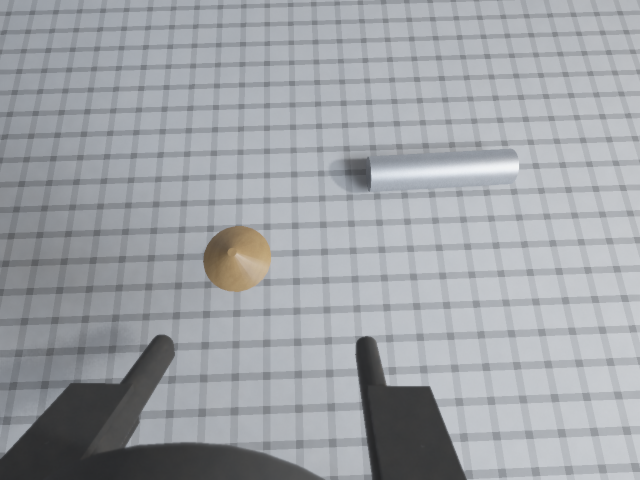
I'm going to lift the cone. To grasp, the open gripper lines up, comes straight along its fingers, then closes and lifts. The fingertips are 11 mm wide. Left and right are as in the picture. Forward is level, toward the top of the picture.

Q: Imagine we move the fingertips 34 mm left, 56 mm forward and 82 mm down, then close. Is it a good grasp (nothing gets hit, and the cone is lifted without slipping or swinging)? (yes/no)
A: no
